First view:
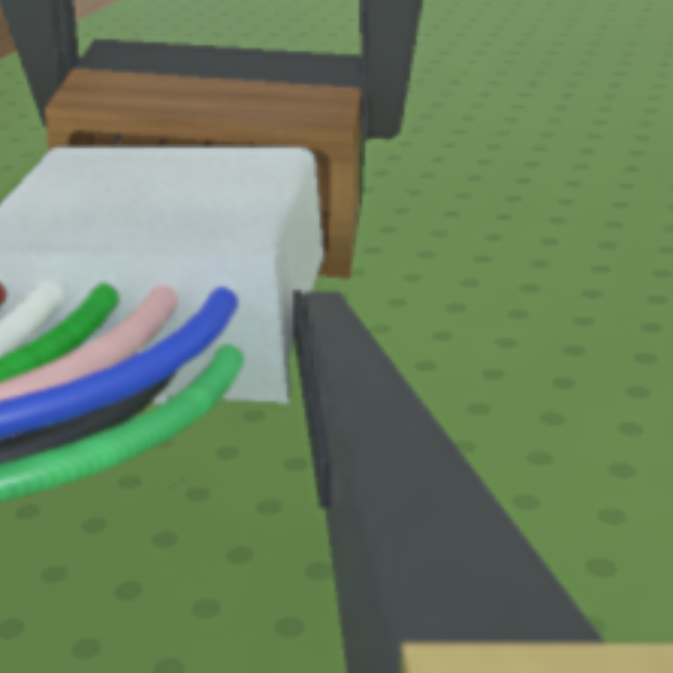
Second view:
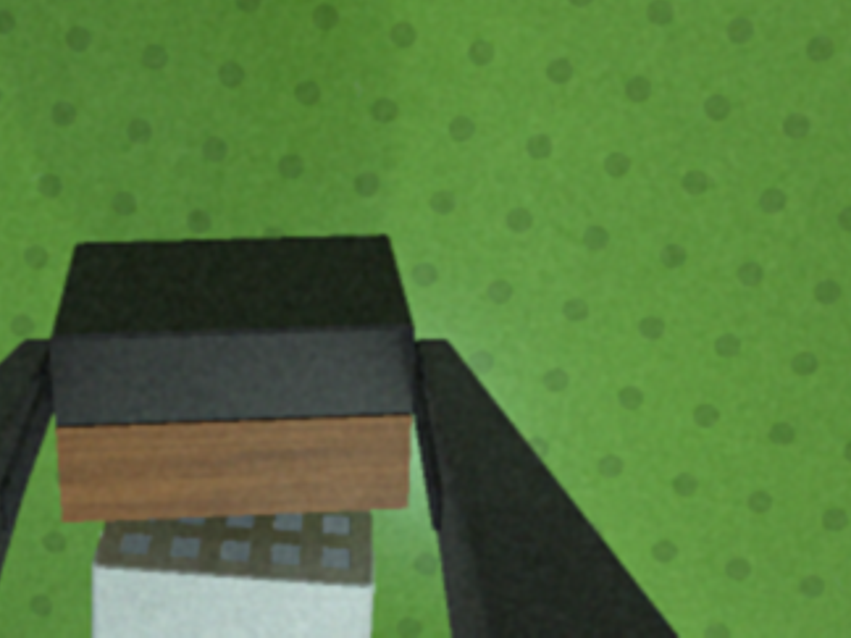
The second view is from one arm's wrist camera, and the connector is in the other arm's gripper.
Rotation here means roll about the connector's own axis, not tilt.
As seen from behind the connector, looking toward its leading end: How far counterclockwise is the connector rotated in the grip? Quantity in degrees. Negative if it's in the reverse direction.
+5

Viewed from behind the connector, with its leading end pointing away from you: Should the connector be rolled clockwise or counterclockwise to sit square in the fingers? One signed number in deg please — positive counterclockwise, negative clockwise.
-5
